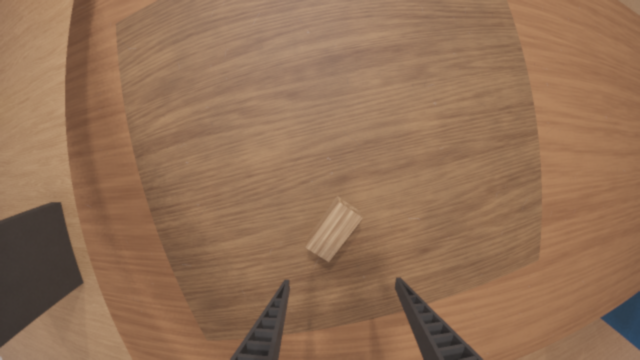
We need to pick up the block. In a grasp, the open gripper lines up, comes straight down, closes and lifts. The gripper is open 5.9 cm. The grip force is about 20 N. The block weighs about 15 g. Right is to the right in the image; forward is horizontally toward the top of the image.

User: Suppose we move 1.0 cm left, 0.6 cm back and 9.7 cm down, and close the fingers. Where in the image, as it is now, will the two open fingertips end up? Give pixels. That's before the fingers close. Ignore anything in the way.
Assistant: (290, 233) and (357, 233)

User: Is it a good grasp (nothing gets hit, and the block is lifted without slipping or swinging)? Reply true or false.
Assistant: true

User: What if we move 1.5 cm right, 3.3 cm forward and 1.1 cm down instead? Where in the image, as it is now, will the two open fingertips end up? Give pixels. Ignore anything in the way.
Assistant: (317, 222) and (420, 221)

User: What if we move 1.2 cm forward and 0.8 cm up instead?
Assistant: (287, 274) and (401, 272)

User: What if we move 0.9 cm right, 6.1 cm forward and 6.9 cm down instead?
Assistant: (308, 160) and (388, 160)

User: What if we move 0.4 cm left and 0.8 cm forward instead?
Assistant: (281, 272) and (389, 270)
